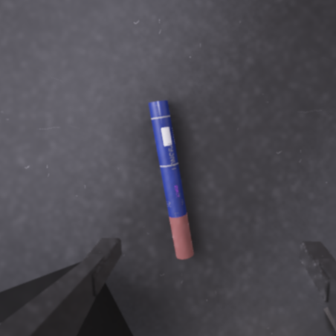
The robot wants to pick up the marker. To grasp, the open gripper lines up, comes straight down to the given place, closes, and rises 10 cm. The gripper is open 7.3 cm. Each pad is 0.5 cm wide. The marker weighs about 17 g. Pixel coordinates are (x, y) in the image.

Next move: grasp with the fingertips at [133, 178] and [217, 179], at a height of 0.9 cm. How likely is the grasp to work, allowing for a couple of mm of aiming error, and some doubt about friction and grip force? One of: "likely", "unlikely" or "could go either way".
could go either way
